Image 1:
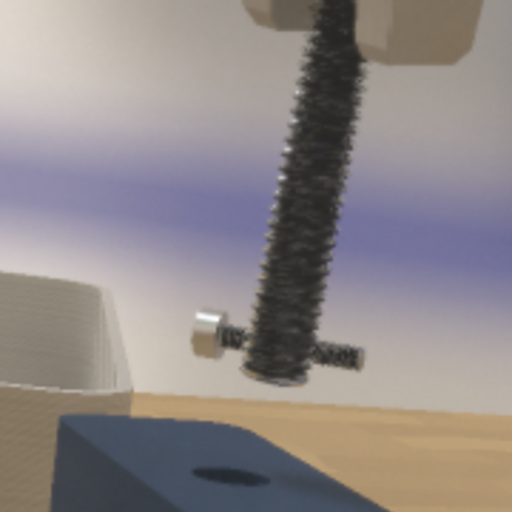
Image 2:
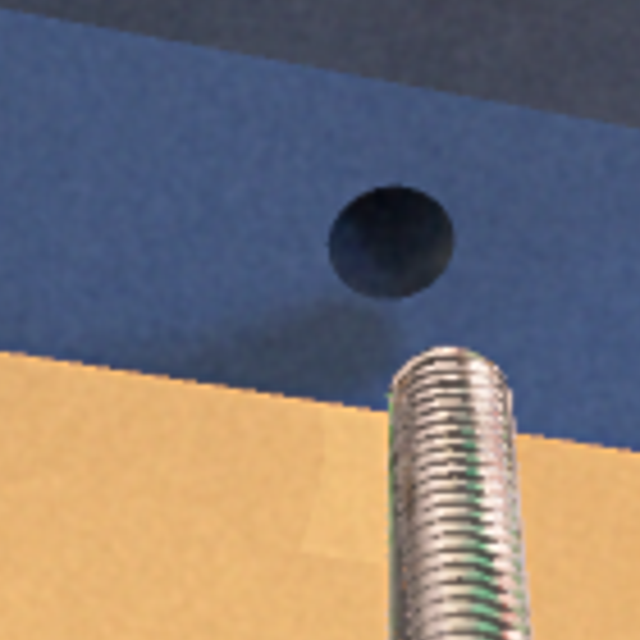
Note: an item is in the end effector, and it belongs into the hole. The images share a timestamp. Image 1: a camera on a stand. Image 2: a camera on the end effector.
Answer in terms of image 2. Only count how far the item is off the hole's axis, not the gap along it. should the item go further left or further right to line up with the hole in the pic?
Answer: further left

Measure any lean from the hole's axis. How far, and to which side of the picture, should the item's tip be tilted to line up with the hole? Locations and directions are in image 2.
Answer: 6° to the left

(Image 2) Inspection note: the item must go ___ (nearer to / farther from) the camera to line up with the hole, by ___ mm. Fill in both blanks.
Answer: Nearer to, 6.3 mm

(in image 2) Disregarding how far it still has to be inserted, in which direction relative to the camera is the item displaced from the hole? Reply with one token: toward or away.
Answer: away

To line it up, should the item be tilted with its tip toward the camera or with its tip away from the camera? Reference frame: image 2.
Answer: Tilt it 2° with its tip toward the camera.

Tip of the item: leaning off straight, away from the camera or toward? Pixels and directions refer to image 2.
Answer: Away

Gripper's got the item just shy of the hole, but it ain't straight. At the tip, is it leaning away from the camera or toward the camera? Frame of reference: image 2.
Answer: Away
